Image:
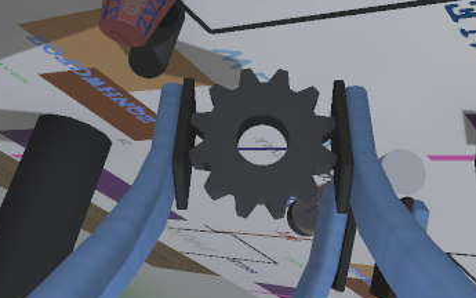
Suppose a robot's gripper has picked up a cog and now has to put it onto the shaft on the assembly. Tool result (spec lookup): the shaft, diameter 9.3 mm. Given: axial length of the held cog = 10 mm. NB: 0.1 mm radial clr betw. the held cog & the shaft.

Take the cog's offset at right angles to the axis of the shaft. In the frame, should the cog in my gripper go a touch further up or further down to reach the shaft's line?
down
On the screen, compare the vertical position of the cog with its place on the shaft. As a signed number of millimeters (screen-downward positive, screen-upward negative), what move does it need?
+3.4 mm
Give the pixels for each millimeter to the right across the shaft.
4.8
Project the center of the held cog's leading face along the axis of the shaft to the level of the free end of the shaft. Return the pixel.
[260, 151]
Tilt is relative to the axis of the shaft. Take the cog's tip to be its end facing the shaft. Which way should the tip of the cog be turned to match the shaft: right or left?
Left
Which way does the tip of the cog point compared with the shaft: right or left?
Right
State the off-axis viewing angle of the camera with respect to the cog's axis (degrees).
11
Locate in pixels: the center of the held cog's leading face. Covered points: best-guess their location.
[262, 149]
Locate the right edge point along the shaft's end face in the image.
[425, 172]
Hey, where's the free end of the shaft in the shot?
[403, 171]
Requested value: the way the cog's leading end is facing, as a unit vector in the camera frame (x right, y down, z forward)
[0.05, 0.30, 0.95]
